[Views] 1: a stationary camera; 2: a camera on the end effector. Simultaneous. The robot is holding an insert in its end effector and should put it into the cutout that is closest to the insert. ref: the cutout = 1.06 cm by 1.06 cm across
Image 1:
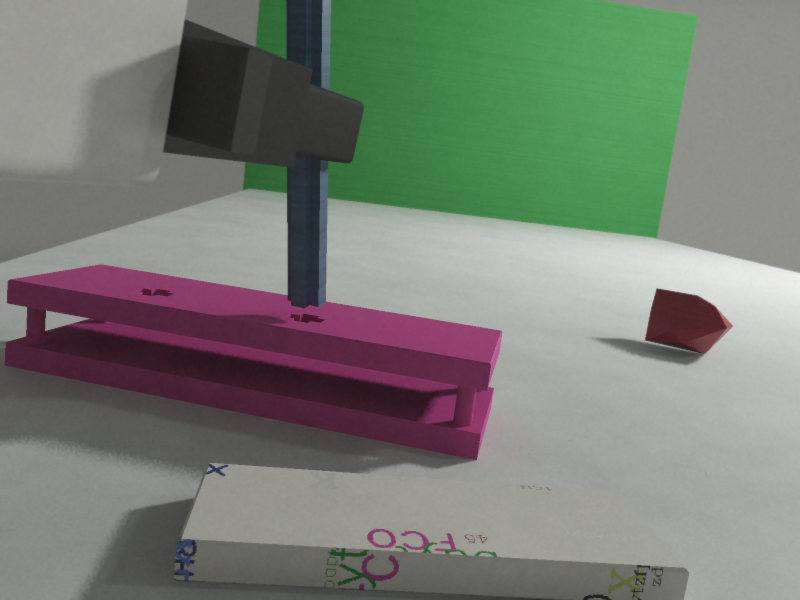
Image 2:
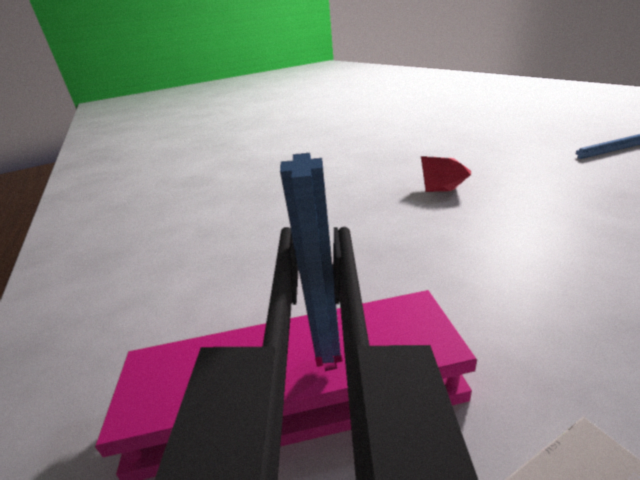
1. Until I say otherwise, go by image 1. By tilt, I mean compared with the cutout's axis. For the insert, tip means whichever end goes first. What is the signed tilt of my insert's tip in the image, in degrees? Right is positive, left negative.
5°
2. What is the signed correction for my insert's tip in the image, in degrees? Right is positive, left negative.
-5°
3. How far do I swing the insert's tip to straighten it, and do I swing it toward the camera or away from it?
11°, toward the camera
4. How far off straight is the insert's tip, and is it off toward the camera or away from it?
11°, away from the camera
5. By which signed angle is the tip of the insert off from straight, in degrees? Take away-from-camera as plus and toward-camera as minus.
+11°
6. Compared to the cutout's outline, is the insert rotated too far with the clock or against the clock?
with
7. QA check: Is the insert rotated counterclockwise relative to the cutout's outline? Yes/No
No
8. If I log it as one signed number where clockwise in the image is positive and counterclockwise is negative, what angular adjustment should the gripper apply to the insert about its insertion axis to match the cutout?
-10°
